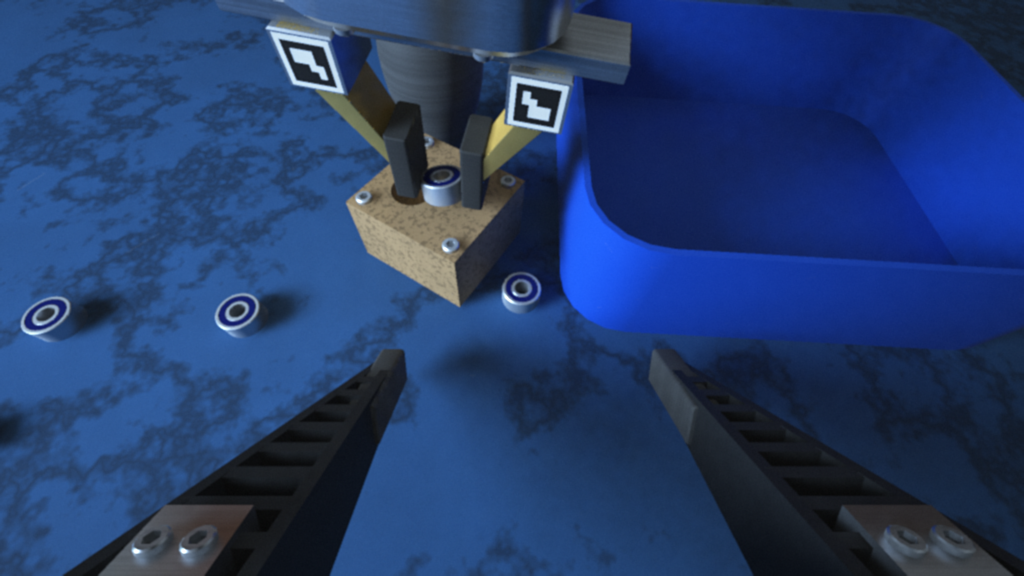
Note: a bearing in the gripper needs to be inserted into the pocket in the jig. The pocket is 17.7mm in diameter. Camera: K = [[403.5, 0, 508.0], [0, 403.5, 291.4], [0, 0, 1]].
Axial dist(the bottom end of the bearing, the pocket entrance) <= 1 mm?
No
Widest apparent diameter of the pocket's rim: 42 px
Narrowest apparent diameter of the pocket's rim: 30 px
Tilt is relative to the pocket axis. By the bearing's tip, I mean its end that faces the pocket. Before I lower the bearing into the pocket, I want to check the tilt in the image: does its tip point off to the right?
Yes
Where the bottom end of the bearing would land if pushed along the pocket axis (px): (446, 203)
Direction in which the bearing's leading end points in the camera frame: [0.06, 0.67, 0.74]
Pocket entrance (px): (412, 189)
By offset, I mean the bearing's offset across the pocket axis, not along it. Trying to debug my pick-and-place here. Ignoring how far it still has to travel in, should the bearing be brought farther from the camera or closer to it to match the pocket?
Farther
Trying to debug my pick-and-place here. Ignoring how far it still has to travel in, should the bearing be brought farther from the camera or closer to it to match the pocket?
Farther
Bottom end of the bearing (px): (445, 193)
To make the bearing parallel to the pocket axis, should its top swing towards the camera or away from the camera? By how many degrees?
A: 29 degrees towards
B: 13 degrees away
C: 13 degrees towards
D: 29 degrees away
C
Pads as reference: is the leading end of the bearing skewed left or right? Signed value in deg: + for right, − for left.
+10
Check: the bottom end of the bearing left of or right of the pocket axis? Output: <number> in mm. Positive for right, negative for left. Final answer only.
+13
